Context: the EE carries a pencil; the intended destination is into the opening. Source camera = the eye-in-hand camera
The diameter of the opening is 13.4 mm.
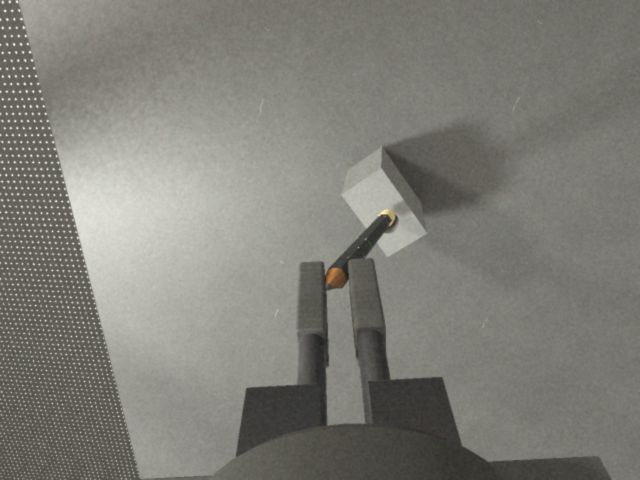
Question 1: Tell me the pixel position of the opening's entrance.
(387, 222)
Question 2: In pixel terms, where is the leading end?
(387, 216)
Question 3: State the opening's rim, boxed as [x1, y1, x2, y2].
[375, 211, 399, 233]
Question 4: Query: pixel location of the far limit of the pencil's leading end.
(387, 221)
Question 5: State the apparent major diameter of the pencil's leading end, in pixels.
11
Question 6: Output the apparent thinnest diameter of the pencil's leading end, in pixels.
10
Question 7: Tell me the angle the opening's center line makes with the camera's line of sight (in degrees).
22
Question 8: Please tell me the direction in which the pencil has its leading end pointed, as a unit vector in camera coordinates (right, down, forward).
[0.27, -0.23, 0.93]
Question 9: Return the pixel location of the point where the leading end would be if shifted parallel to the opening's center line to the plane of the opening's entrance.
(387, 212)
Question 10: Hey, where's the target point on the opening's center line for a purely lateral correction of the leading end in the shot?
(387, 226)
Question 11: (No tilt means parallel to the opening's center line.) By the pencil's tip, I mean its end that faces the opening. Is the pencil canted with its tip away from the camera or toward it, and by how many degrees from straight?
Tip away from the camera, 11°
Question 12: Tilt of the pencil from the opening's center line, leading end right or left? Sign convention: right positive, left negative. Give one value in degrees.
8
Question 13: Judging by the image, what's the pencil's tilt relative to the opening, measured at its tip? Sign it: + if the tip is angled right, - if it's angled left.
8°
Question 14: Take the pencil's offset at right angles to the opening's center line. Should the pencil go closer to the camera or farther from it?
Farther
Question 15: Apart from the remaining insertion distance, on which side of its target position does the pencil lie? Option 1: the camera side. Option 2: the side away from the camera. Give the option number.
1
